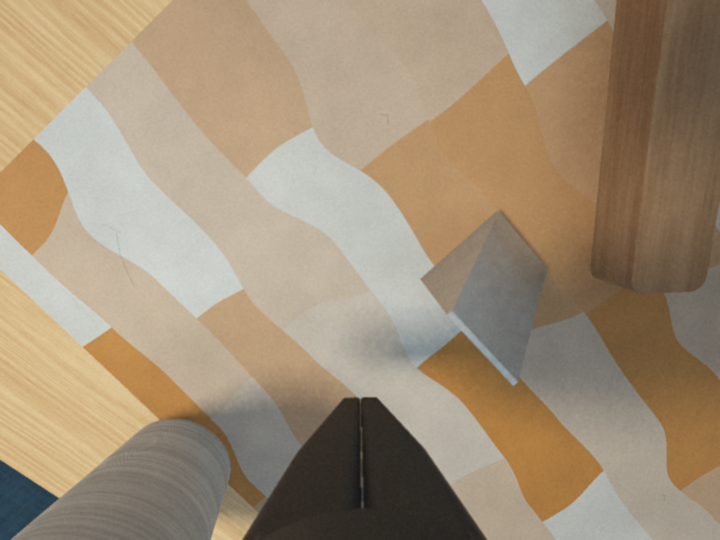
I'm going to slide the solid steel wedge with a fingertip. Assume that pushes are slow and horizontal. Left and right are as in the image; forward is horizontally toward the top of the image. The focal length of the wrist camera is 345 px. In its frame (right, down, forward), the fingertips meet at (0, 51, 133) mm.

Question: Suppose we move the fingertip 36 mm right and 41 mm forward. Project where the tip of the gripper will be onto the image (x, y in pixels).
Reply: (459, 300)

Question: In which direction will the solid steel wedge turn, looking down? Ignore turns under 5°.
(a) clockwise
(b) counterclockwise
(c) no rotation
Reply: a

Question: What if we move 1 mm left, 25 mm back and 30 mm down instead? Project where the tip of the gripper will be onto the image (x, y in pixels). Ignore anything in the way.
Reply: (357, 411)

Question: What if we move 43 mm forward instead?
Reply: (360, 293)

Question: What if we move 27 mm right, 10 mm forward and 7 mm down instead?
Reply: (427, 369)

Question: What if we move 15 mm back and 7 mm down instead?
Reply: (360, 422)

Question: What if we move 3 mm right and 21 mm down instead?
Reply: (366, 373)

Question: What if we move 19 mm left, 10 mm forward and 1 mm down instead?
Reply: (311, 376)
